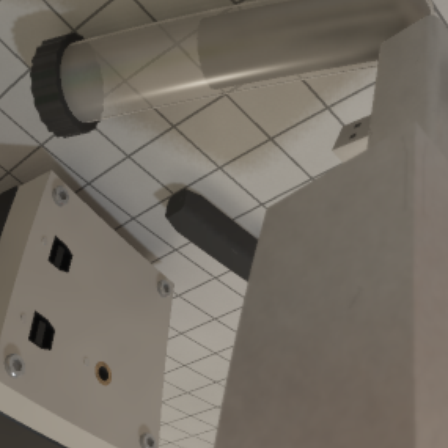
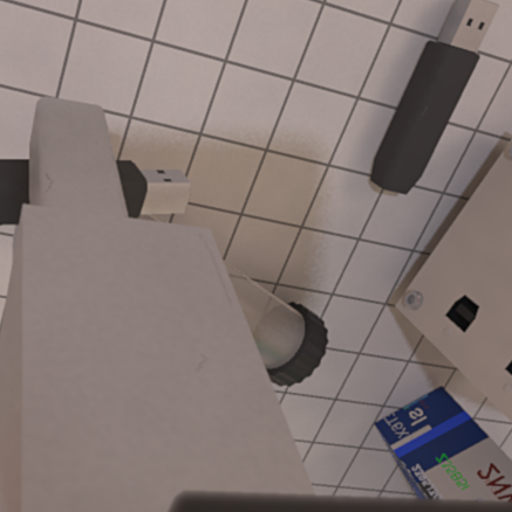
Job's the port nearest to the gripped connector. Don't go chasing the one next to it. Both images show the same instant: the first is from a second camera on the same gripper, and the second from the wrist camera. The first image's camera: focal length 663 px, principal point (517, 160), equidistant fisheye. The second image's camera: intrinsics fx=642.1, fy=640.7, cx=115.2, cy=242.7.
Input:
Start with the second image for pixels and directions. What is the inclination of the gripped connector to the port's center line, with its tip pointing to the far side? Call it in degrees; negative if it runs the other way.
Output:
+11
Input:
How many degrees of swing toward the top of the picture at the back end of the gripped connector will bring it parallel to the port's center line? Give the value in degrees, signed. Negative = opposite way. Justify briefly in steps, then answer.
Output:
Tip at (181, 189)
30 mm back along its center line: (56, 191)
If it were straight, that would be at (58, 142)
The difference has a component of 45.7 px toward the bottom of the picture
At about 4.8 px/mm, that's 45.7 / 4.8 = 9.5 mm
Its back end leans asin(9.5 / 30) = 18° that way, so its tip points toward the top of the picture
So: +18
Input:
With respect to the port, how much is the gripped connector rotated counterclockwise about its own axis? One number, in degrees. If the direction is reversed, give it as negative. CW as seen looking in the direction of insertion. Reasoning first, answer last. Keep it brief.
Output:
Across its tip, its midline runs from (177, 203) to (186, 176)
Matched to the port, that would run from (178, 204) to (185, 174)
So it's rolled about 9° clockwise
So: -9
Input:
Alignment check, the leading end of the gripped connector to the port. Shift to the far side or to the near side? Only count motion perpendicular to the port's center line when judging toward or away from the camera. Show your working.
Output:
The second image: tip at (181, 189), port at (463, 312)
The first image: tip at (346, 149), port at (61, 255)
Let g be the gap along the axis, d the offset away from the second image's camera, and s the offset downward in the second image
s ≈ -3.7 mm
In the second image it looks 61.0 mm out along the axis: 0.69 g + 0.73 d + 0.01 s = 61.0
In the first image it looks 0.9 mm across the axis (down is positive): -0.83 d - 0.55 s = 0.9
Solving: g = 87.0 mm, d = 1.4 mm
So: near side
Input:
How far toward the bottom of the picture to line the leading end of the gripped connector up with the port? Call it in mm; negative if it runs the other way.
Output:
+3.7
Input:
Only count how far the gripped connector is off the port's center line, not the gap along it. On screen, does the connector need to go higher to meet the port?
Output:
No
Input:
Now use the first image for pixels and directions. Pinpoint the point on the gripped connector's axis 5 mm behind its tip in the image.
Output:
(362, 143)
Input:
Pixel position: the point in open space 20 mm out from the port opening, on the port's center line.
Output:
(111, 235)
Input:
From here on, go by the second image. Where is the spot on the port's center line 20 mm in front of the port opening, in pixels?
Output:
(406, 291)
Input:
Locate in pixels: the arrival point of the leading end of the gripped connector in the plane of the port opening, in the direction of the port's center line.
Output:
(464, 297)
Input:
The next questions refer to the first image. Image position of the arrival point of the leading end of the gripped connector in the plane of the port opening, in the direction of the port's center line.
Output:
(70, 255)
